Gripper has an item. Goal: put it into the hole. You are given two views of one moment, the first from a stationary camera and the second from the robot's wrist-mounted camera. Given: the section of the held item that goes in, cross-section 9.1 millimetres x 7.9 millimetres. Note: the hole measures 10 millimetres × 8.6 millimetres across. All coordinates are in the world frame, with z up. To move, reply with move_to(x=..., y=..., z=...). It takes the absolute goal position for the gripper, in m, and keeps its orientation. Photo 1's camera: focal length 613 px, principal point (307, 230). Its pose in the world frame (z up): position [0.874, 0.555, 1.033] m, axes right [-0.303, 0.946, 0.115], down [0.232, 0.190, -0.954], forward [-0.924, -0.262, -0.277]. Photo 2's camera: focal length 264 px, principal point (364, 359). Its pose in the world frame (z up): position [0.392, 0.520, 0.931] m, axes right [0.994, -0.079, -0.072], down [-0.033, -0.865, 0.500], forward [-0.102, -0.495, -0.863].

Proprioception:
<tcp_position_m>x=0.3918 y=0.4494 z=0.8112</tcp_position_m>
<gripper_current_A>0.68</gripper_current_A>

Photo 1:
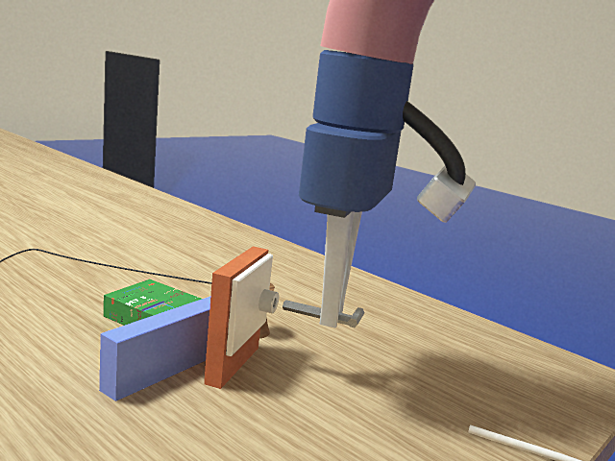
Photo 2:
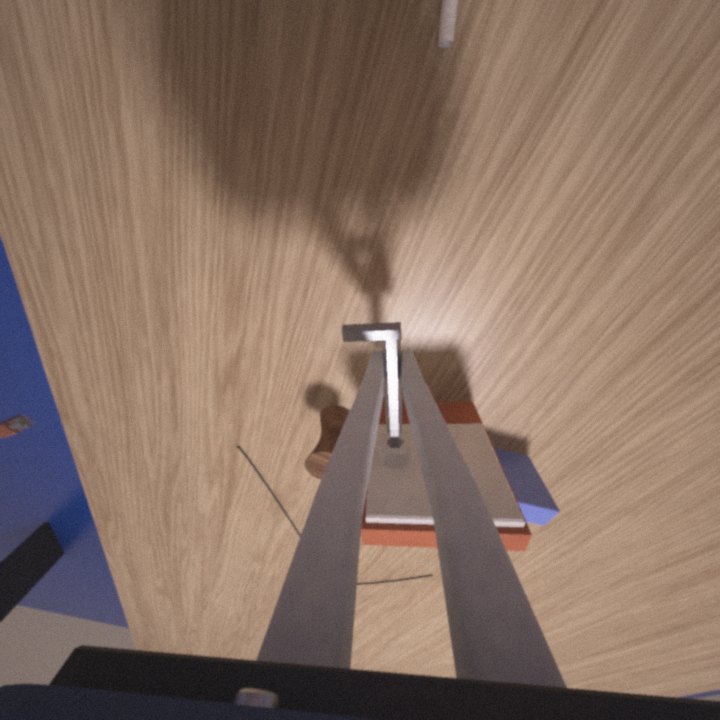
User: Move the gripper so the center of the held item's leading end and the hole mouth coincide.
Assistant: move_to(x=0.3917, y=0.4410, z=0.8109)
